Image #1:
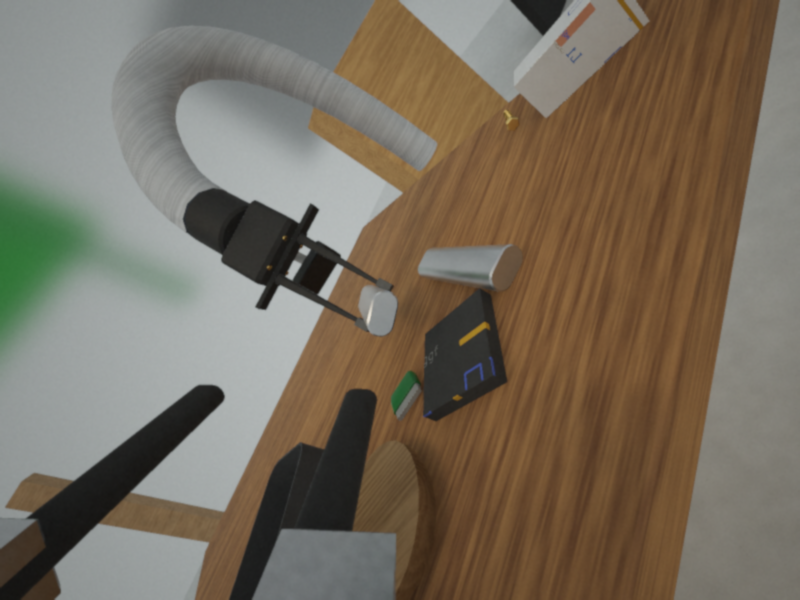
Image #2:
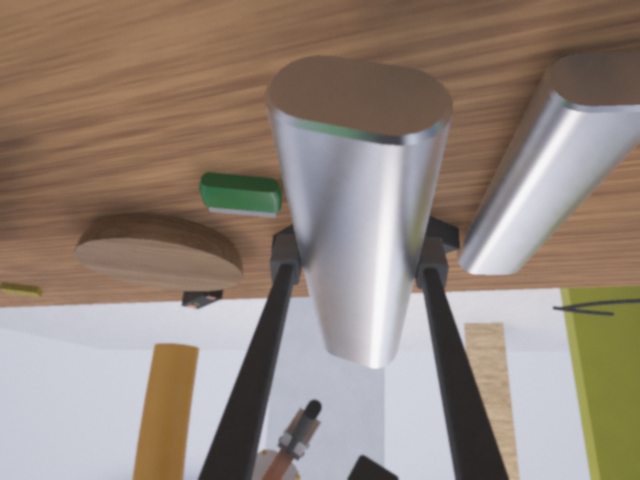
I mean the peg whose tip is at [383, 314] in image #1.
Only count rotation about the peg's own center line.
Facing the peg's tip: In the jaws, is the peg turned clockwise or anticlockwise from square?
Anticlockwise
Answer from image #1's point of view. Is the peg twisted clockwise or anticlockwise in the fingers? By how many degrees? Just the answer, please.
15° anticlockwise
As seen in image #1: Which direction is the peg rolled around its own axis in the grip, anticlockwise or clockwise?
Anticlockwise
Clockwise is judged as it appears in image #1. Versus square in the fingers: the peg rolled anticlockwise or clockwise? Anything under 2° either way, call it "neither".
Anticlockwise
